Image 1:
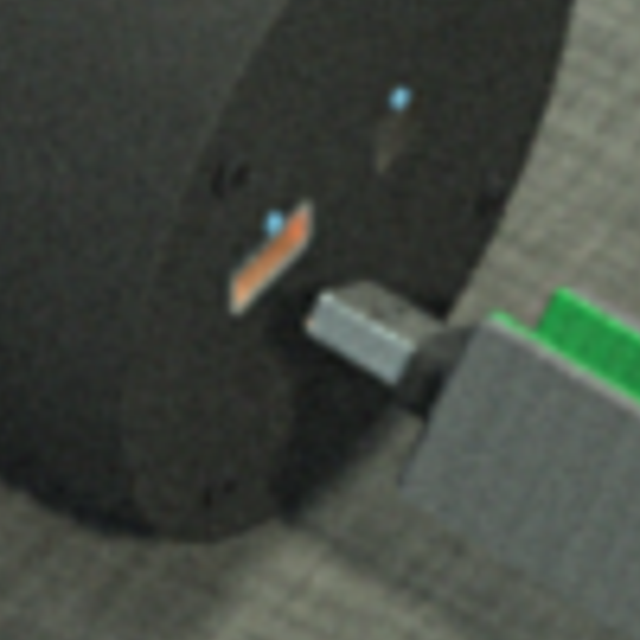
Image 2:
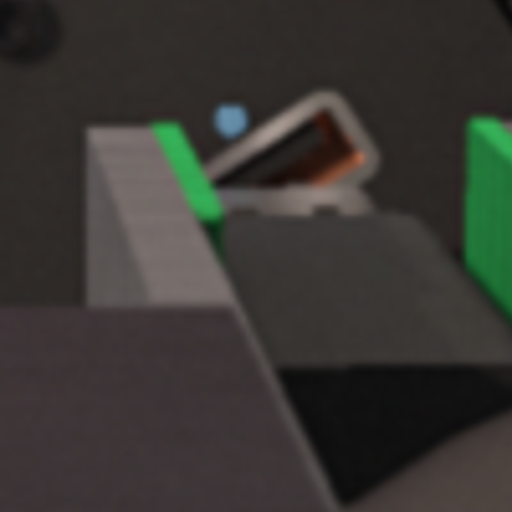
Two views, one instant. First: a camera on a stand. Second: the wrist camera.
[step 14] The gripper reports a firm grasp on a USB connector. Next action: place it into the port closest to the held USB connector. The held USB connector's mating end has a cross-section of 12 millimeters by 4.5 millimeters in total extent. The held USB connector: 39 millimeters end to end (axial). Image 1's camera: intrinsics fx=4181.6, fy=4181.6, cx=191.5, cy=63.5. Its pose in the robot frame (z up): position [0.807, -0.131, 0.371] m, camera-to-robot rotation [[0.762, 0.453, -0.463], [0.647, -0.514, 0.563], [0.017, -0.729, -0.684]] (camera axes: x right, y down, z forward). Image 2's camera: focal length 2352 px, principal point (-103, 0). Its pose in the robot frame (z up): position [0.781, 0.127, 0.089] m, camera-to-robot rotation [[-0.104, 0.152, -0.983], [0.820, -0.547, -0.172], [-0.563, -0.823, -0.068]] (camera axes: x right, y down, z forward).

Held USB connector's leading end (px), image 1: (335, 304)
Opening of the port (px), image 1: (270, 257)
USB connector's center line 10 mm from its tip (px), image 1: (414, 352)
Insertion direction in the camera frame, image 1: [-0.81, -0.41, 0.42]
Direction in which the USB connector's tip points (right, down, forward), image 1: [-0.80, -0.47, 0.36]
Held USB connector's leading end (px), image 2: (269, 220)
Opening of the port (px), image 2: (272, 181)
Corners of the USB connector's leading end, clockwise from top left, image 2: (179, 188), (360, 186), (358, 251), (178, 254)
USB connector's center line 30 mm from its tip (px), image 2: (360, 372)
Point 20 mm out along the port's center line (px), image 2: (310, 241)
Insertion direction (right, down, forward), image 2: [0.04, -0.11, 0.99]
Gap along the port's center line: 9.4 mm
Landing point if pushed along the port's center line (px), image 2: (253, 193)
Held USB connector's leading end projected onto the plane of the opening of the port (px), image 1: (262, 265)
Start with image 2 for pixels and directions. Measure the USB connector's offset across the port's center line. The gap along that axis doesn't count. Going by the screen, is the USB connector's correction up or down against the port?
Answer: The correction is up on the screen.
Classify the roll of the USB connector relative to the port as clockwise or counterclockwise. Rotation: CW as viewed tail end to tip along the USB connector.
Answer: Clockwise
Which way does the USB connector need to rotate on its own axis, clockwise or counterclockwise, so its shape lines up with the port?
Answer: Counterclockwise
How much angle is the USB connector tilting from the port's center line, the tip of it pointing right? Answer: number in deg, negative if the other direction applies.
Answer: -3
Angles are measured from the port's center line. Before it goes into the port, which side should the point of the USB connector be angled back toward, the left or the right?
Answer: It should be angled back toward the right.
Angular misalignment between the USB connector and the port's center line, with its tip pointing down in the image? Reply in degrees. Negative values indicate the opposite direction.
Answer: -4
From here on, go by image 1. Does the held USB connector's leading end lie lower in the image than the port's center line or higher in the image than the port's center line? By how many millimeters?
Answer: Lower, 1.2 mm
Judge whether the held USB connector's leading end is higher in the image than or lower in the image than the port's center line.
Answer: Lower
